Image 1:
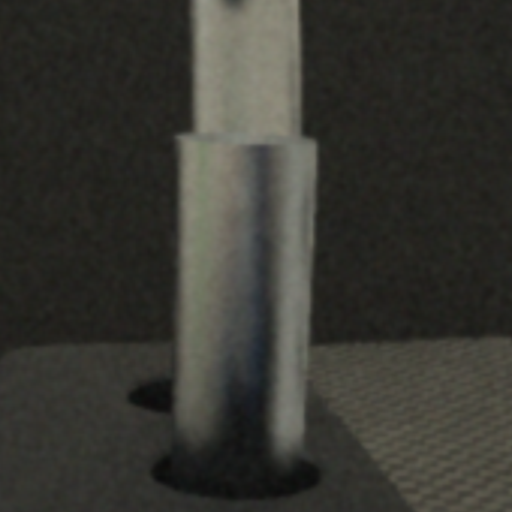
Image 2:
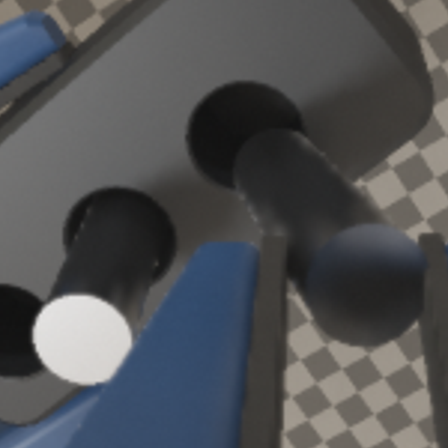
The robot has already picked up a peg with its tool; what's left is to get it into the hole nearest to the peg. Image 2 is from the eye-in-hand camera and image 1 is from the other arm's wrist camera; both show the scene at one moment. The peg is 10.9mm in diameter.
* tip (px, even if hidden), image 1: (247, 364)
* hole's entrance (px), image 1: (198, 393)
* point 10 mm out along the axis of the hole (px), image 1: (200, 295)
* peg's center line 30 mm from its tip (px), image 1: (245, 70)
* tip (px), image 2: (277, 171)
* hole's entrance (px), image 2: (246, 139)
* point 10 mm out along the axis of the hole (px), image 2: (241, 166)
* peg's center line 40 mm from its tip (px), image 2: (345, 257)
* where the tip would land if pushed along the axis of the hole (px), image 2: (278, 164)
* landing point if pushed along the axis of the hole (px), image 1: (246, 389)
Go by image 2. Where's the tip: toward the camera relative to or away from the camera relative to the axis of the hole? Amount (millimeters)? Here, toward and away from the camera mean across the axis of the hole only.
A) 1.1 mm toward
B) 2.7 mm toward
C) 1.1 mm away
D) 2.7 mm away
D
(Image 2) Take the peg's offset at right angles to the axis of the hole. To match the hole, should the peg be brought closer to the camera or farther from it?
Closer
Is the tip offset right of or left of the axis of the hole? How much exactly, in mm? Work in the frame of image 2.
right, 4.3 mm
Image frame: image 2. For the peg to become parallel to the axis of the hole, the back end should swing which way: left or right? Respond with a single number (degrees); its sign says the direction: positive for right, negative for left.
-10
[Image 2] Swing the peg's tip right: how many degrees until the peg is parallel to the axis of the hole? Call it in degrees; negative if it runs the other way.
10
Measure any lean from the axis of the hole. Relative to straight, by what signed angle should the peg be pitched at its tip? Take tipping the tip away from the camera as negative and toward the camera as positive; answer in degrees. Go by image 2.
+10°
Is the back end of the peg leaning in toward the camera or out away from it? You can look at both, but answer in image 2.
toward
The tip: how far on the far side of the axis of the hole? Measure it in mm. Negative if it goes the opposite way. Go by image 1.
1.8
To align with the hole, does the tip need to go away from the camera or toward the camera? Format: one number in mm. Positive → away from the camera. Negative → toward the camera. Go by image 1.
-1.8
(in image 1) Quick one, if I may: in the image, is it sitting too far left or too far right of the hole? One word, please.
right
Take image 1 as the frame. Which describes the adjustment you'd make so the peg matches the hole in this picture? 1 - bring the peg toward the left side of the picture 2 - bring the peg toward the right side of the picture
1
